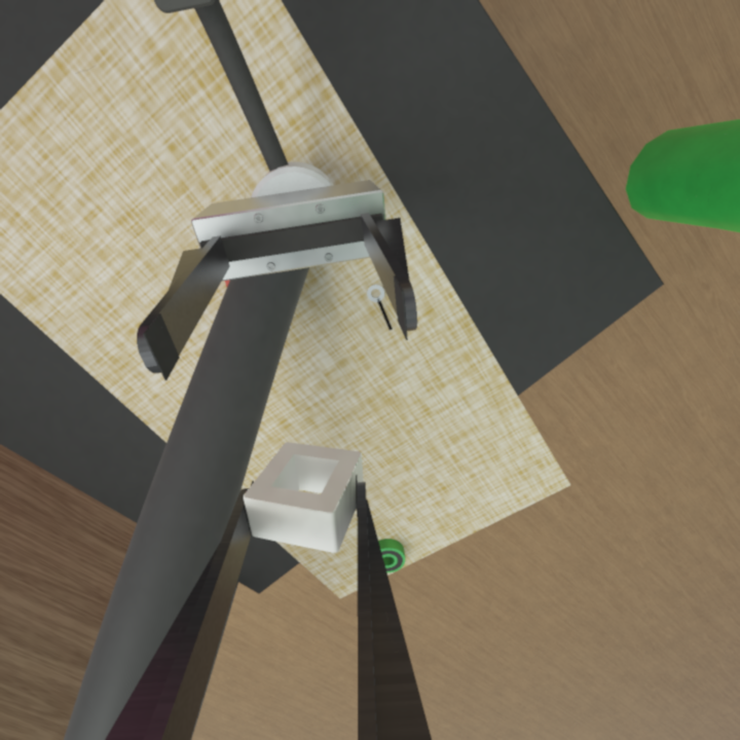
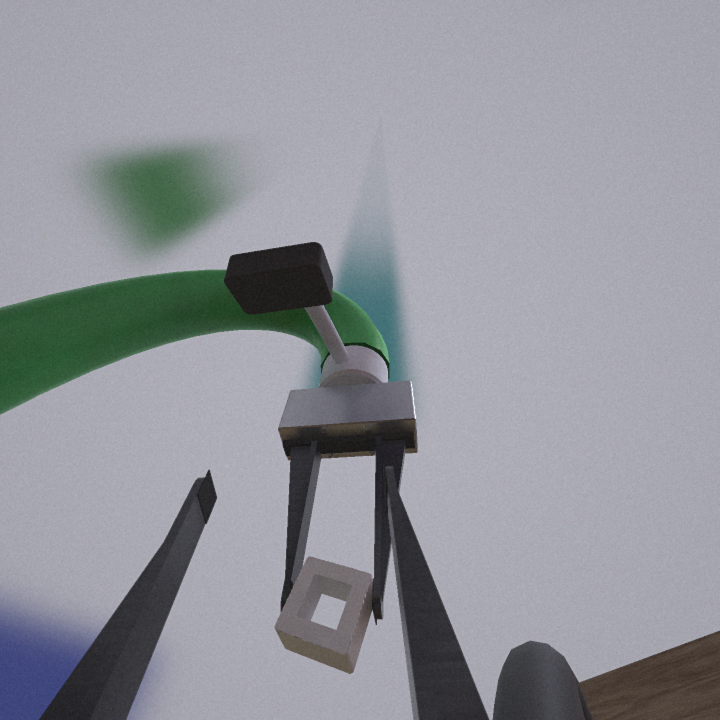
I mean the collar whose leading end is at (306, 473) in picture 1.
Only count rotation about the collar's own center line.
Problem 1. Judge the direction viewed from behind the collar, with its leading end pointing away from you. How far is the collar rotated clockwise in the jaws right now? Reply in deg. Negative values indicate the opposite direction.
-17
